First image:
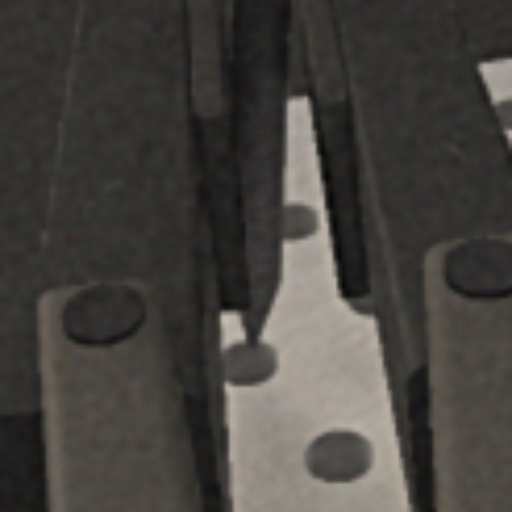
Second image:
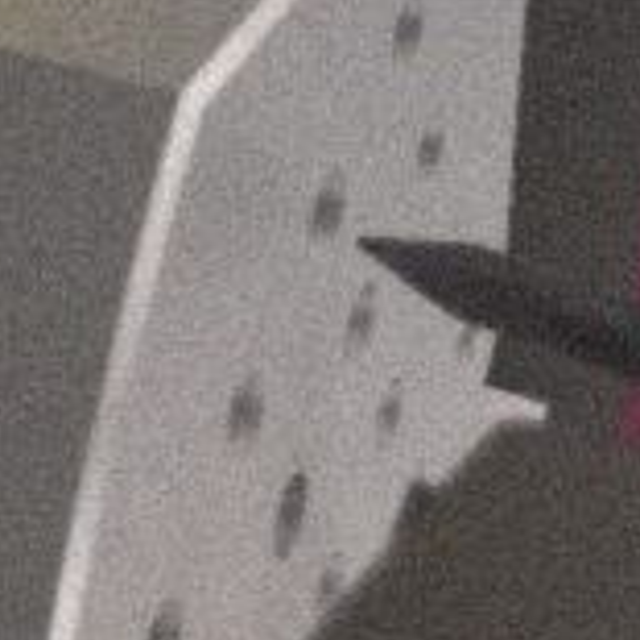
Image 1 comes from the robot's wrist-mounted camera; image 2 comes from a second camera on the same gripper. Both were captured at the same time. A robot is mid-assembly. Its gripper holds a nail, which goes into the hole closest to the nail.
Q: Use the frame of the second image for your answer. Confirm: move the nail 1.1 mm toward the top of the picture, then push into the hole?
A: No. Swing the nail's rear end 6° toward the top of the picture and 5° nearer to the camera, pivoting on its tip. Then make that move, and push it straight in.

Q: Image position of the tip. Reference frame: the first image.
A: (252, 346)

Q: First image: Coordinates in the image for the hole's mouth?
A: (247, 363)

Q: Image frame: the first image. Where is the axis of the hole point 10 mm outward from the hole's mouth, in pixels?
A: (234, 269)

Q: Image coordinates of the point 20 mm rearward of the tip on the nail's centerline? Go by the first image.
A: (258, 148)

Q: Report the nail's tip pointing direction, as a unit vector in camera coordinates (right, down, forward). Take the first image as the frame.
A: [-0.01, 0.93, 0.36]

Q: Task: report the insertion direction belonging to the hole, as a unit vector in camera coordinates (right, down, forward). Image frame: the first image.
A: [0.12, 0.92, 0.38]

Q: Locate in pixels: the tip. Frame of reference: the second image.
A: (359, 241)

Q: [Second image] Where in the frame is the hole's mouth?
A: (327, 213)

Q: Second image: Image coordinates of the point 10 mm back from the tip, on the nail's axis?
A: (510, 297)

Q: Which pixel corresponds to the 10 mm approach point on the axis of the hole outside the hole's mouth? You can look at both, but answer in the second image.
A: (479, 251)

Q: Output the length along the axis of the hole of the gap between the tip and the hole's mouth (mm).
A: 2.6

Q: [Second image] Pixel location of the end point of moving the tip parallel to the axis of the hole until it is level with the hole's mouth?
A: (320, 231)

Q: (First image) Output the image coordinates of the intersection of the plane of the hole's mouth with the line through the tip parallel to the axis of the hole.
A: (255, 370)
